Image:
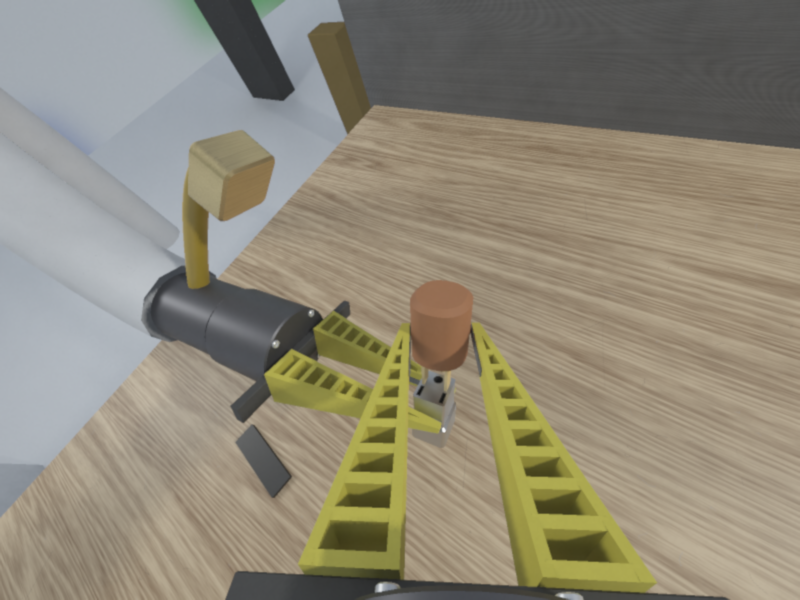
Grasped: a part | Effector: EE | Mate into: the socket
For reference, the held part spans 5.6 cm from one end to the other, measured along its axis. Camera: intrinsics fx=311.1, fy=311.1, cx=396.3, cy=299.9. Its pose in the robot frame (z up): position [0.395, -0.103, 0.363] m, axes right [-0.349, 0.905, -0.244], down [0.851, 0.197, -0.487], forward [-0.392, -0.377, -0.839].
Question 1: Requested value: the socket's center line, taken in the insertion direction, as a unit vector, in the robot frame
[0.47, 0.00, -0.88]
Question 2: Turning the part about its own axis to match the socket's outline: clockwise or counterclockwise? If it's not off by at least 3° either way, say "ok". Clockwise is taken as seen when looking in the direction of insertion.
ok
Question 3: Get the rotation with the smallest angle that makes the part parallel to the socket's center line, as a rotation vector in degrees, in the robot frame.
[0, 0, 0]
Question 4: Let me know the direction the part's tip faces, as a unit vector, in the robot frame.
[0.47, 0.00, -0.88]
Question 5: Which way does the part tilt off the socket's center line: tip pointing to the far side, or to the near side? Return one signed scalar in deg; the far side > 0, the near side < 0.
0.0
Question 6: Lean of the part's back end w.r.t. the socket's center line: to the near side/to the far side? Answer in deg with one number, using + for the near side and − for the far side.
0.0
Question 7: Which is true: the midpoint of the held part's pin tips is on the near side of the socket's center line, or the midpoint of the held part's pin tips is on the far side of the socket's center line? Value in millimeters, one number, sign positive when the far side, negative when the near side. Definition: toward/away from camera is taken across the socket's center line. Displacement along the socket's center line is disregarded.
6.3
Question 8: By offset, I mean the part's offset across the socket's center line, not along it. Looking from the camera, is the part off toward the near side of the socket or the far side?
Far side
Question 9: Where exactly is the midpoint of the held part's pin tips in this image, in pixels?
[438, 377]
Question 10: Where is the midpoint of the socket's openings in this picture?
[434, 387]
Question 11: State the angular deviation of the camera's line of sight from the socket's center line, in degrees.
40.3
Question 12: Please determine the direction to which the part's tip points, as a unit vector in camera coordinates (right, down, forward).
[0.05, 0.83, 0.56]
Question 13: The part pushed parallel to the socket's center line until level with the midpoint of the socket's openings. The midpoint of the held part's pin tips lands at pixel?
[438, 378]
